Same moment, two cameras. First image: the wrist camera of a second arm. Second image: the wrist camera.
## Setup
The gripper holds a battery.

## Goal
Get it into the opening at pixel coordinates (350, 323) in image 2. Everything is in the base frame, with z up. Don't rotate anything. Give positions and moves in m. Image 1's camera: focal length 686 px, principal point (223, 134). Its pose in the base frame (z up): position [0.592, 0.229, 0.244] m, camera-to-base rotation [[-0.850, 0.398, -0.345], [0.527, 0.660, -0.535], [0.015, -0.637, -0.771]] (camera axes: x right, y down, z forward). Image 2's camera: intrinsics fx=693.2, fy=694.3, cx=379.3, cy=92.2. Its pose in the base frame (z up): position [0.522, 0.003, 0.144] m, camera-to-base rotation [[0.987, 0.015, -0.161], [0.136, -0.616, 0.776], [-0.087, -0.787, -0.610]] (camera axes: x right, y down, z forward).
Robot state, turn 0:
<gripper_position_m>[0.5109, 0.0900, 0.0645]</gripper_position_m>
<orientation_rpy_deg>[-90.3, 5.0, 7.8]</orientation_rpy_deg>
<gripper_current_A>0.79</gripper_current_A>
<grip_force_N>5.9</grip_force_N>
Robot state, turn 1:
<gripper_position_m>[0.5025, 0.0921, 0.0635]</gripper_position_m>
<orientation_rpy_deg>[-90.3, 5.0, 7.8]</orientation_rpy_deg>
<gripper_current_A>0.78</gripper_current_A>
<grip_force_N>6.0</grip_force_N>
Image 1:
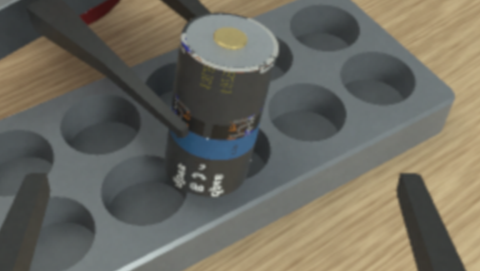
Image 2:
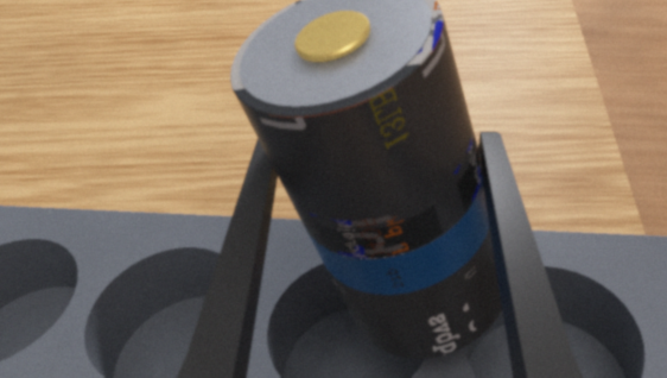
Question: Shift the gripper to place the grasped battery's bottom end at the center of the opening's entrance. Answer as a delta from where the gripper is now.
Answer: [-0.0154, -0.0066, -0.0059]
